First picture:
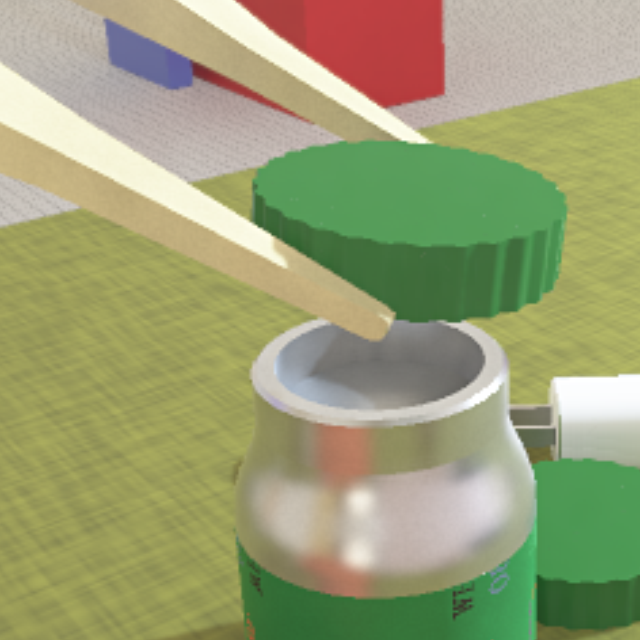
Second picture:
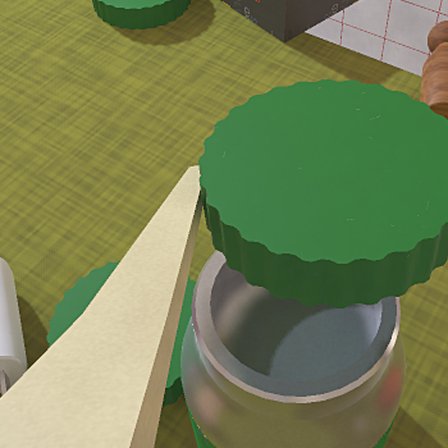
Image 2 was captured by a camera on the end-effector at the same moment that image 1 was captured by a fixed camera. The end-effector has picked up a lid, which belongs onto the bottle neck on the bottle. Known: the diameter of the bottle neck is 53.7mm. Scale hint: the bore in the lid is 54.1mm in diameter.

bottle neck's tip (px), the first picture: (379, 359)
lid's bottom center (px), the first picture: (406, 258)
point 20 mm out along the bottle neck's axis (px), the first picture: (376, 271)
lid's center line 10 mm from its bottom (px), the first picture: (409, 209)
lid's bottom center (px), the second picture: (331, 203)
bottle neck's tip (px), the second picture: (295, 299)
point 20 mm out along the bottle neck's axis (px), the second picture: (298, 255)
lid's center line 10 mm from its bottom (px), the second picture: (332, 171)
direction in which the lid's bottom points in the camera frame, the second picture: [0.04, 0.71, 0.70]
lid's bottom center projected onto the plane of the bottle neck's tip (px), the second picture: (324, 267)
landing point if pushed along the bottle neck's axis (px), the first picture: (410, 383)

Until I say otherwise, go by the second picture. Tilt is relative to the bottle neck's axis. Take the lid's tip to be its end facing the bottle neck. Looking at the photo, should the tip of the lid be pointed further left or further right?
It should be pointed further left.

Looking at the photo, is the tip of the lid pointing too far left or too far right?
It's pointing too far right.

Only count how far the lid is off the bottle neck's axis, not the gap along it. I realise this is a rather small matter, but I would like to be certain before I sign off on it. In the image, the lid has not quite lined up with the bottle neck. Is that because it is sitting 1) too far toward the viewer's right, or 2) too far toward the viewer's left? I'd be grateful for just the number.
1

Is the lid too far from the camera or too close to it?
Too far from the camera, by 10.6 mm.

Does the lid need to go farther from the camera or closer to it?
Closer to the camera, by 10.6 mm.

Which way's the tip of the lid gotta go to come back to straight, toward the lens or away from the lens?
Away

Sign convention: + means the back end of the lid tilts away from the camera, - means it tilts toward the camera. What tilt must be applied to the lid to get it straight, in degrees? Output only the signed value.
-5

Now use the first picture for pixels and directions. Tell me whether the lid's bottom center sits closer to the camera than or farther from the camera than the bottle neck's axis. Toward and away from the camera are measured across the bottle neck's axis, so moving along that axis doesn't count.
closer

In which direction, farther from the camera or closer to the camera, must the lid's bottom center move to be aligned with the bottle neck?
farther
